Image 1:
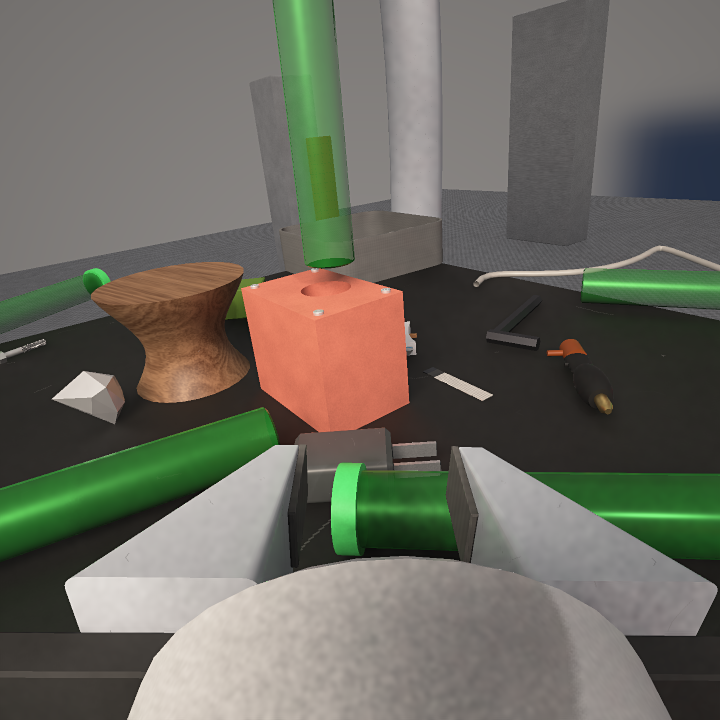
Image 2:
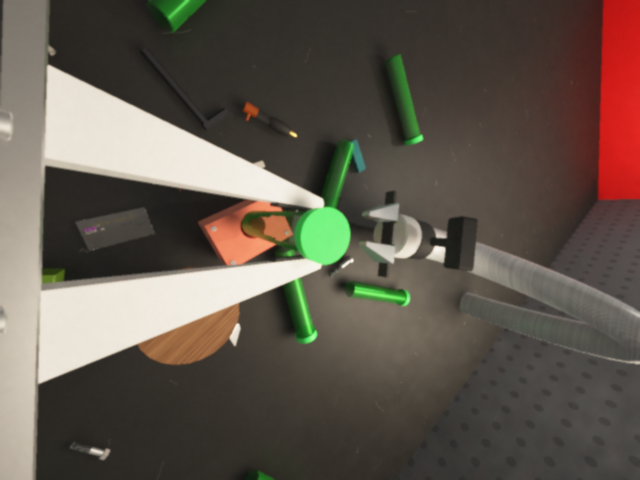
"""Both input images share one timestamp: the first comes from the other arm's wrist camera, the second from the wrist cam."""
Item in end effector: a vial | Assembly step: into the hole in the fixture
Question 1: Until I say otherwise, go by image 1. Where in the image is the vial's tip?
(330, 263)
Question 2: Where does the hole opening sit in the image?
(325, 288)
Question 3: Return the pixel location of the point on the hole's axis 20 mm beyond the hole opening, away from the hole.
(320, 249)
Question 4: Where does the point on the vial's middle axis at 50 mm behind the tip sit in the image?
(318, 155)
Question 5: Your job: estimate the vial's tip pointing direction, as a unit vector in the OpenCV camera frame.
[0.08, 0.92, 0.39]
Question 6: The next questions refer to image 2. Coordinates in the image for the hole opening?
(253, 226)
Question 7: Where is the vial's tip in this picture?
(254, 223)
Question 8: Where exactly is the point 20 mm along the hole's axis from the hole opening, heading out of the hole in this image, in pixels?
(259, 227)
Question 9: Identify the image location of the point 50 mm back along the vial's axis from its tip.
(272, 226)
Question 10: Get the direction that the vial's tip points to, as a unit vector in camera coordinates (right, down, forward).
[-0.54, -0.09, 0.84]
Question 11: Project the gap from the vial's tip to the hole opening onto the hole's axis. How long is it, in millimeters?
12.1 mm
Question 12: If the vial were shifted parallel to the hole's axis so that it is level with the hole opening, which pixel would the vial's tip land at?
(251, 222)
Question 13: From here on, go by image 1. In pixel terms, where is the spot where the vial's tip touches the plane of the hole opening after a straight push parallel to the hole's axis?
(332, 286)
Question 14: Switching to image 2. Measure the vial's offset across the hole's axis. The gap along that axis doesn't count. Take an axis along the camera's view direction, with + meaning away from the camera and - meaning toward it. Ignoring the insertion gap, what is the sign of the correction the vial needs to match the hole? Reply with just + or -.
+
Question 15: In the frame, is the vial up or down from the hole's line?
It's up from the line in the frame.
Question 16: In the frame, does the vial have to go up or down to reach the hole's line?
It has to go down in the frame.
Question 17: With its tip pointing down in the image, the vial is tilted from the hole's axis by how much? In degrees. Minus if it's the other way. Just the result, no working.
1
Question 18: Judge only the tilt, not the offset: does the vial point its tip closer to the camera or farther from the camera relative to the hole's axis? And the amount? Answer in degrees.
farther, 1°
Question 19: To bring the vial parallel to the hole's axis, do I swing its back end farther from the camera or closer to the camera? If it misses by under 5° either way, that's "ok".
ok
